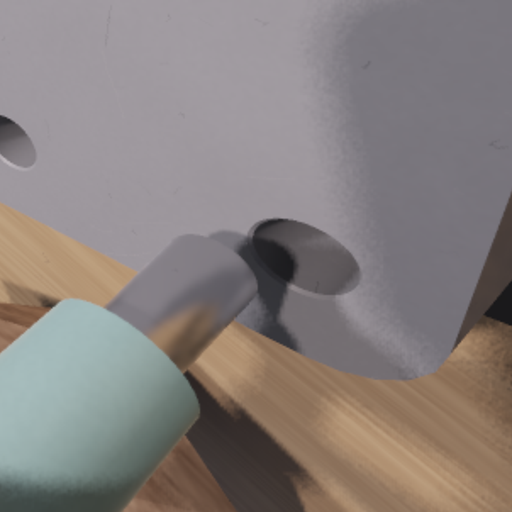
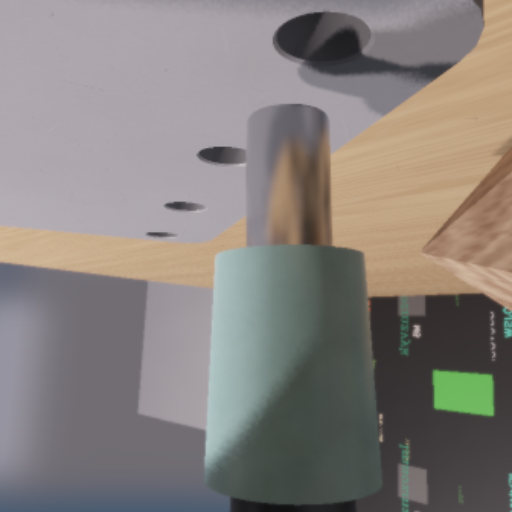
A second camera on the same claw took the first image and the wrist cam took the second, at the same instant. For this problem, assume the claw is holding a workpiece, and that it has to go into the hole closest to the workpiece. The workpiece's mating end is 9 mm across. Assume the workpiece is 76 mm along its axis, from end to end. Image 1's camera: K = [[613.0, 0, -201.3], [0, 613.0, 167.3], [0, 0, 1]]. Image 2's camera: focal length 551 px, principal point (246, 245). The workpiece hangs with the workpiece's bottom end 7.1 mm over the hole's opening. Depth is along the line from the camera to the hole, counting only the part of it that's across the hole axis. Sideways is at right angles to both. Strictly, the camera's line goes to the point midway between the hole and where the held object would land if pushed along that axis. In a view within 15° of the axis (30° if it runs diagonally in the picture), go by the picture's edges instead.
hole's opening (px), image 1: (301, 259)
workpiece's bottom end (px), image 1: (213, 266)
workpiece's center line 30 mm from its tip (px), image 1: (18, 465)
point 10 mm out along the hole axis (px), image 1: (243, 318)
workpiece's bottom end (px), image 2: (287, 120)
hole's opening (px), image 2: (323, 41)
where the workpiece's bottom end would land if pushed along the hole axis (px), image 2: (289, 59)
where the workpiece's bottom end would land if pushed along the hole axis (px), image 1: (253, 227)
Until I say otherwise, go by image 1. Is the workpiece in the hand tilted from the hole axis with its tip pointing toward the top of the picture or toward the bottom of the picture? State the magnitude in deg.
up, 1 degree
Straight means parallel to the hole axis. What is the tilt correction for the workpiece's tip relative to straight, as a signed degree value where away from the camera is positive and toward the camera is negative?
+2°
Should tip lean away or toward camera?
away
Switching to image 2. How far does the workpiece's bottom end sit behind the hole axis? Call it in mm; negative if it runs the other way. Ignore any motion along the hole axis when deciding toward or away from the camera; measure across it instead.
3.6
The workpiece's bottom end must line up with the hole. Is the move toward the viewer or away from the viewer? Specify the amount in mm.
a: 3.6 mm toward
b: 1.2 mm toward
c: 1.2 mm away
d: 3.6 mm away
a
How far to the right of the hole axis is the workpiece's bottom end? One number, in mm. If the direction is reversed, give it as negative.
-3.5
